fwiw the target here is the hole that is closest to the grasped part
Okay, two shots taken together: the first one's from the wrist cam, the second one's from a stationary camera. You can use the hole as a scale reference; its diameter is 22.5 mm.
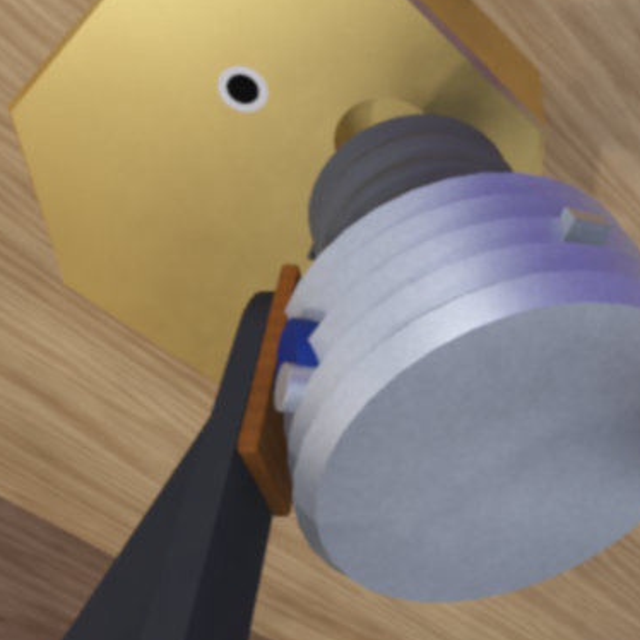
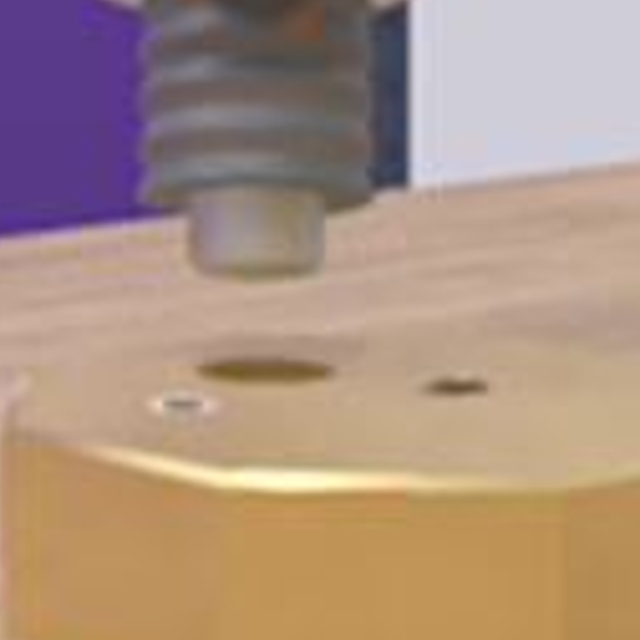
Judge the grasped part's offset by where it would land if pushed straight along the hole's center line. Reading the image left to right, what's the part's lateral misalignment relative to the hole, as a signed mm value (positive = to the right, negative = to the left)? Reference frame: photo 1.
+4 mm

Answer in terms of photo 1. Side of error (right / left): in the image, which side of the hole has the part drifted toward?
Right

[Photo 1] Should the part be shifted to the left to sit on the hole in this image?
Yes

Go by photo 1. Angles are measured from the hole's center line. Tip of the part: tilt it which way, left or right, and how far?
18° to the right

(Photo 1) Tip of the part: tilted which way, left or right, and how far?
18° to the left

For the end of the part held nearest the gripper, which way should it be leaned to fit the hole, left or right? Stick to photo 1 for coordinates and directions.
left

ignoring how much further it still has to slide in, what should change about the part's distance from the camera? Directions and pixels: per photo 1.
make it farther
